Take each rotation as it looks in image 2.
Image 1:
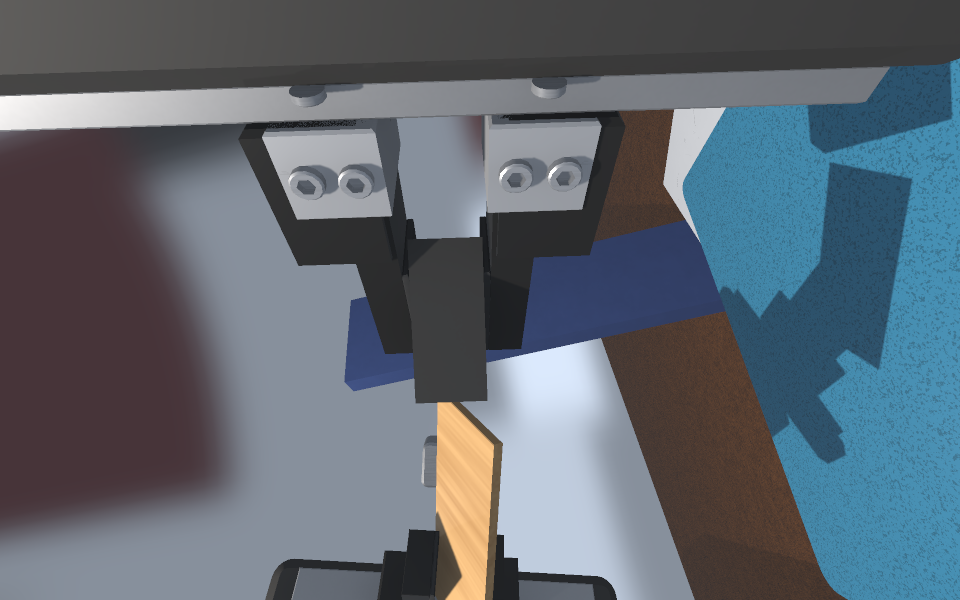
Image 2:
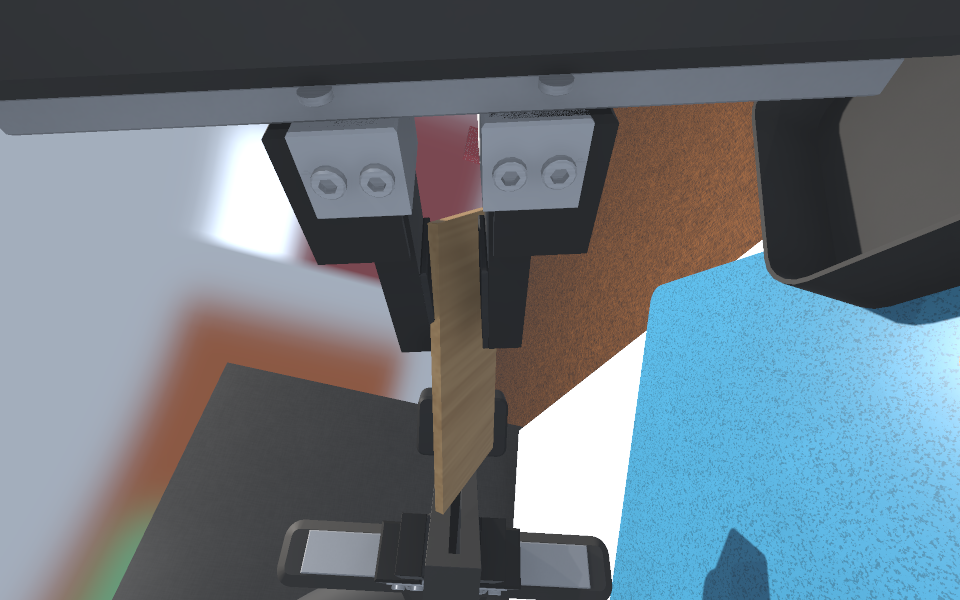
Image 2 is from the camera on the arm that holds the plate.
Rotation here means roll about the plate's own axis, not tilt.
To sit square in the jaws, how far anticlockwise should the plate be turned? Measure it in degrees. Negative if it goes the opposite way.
29
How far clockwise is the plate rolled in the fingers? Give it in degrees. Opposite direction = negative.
29
